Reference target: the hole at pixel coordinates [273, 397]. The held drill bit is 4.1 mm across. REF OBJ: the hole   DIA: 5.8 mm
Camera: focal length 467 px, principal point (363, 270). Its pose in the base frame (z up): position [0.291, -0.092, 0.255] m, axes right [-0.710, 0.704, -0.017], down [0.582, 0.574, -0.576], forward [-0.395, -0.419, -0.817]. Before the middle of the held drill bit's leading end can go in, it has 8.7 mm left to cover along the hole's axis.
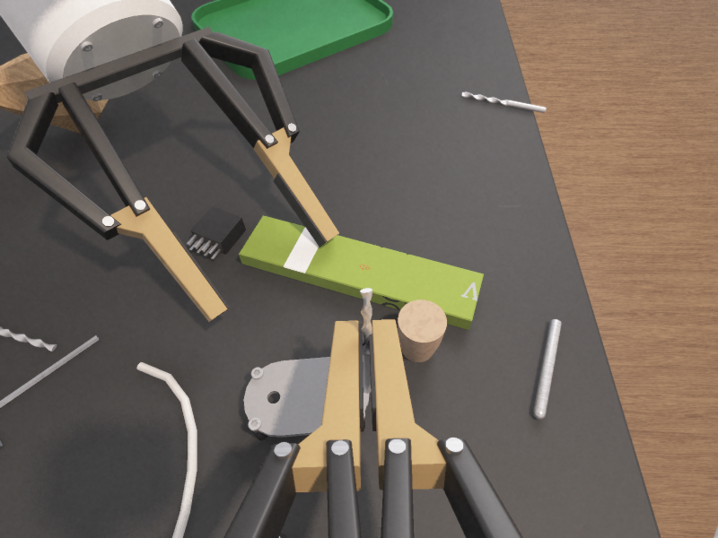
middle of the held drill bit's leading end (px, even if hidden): (367, 389)
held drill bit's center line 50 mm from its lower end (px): (366, 312)
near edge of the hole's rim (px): (274, 403)
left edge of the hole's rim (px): (267, 399)
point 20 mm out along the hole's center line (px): (265, 379)
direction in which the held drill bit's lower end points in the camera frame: [0.01, 0.71, 0.70]
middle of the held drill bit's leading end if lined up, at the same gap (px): (270, 390)
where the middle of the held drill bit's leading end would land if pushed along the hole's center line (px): (367, 396)
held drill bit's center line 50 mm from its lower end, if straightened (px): (365, 335)
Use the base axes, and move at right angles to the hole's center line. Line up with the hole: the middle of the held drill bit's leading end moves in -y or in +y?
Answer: -y
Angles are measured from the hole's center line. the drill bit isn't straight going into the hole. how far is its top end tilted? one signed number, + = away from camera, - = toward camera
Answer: +9.9°
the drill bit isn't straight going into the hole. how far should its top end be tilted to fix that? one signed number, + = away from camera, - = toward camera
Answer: -9.9°
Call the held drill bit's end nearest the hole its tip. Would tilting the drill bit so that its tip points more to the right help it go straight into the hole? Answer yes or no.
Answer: yes
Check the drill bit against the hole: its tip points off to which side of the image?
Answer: Left
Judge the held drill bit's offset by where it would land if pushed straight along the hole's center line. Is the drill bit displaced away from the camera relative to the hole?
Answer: No
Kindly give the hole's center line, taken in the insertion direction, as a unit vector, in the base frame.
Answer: [0.00, 0.00, -1.00]
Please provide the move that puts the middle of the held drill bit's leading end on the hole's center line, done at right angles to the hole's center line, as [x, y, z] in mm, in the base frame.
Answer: [29.1, -29.0, 0.0]
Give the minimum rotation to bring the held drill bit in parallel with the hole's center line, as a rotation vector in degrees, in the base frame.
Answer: [-7, 8, 0]
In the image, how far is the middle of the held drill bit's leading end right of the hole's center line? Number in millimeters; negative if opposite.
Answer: +39
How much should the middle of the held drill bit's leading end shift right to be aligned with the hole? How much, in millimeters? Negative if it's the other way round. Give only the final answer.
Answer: -39
